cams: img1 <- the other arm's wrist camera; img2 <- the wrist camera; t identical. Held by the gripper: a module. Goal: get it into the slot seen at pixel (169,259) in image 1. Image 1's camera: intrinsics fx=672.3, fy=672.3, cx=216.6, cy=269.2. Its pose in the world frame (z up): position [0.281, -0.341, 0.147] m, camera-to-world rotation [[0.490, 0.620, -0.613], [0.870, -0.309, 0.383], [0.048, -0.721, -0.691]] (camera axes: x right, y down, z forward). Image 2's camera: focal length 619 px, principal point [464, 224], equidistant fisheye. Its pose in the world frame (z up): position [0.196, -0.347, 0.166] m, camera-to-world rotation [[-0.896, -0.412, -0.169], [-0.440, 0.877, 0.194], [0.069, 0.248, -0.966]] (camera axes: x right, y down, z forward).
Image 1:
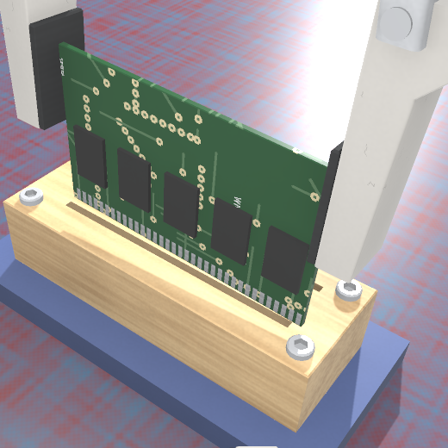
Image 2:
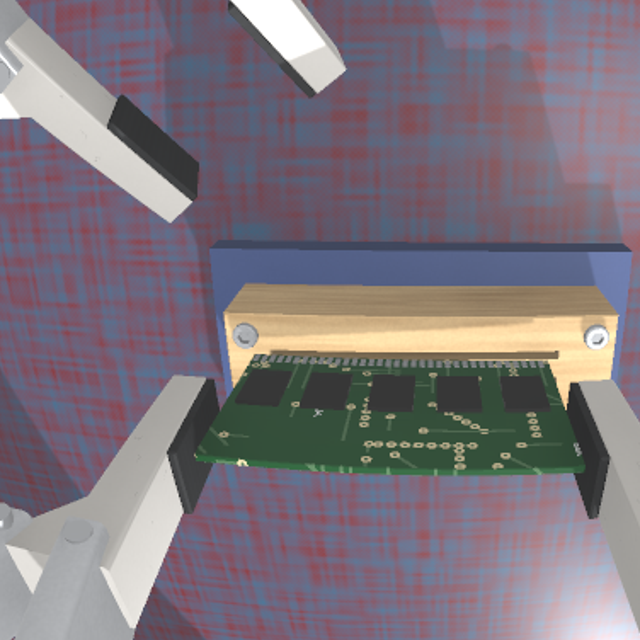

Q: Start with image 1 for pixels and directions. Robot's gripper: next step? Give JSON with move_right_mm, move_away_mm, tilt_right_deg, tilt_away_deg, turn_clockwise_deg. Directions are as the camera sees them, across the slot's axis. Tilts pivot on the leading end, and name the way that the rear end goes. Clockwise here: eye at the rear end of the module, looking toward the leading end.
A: {"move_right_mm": -2.7, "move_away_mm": 2.3, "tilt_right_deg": -1, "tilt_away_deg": 1, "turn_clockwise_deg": 0}
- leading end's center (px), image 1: [180, 255]
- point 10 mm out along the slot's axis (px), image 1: [169, 229]
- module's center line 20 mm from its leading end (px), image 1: [183, 192]
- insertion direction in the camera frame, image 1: [-0.05, 0.72, 0.69]
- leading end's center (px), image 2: [399, 362]
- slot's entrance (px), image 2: [414, 356]
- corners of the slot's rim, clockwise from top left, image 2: [273, 349], [555, 351], [555, 358], [273, 357]
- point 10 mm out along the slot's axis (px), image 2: [413, 375]
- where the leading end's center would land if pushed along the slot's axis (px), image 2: [399, 355]
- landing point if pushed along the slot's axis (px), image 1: [180, 265]
